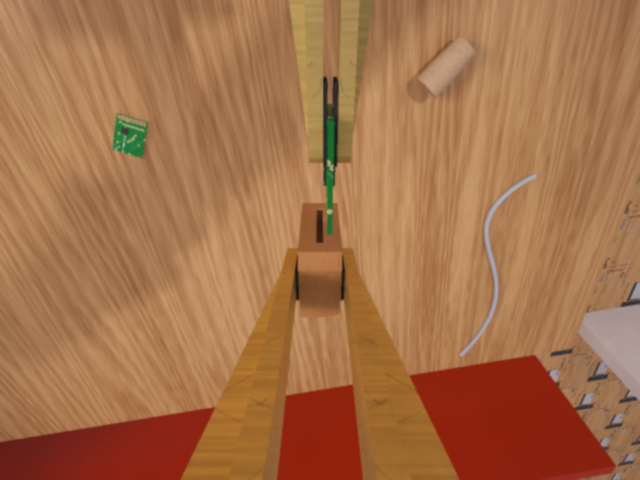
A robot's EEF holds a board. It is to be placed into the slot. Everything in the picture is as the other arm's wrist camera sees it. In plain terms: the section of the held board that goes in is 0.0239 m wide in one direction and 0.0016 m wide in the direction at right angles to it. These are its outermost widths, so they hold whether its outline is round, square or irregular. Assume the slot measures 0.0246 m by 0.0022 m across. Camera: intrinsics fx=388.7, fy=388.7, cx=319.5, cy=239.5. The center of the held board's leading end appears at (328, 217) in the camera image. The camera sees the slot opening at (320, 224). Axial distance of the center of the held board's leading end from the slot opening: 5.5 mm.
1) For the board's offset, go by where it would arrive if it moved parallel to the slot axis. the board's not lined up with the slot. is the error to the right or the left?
to the right

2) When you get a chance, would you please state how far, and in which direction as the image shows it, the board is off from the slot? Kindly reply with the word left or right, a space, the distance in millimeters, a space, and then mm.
right 2.9 mm

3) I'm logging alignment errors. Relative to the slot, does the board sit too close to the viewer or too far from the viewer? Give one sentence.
It sits too close to the viewer.
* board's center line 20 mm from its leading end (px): (329, 155)
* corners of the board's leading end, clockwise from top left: (325, 201), (330, 201), (332, 235), (327, 235)
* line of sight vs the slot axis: 63 degrees
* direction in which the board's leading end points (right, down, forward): [0.00, 0.87, 0.49]
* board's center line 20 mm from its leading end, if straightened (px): (329, 155)
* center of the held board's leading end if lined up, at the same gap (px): (320, 209)
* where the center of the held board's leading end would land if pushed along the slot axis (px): (328, 232)
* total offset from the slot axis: 6.2 mm
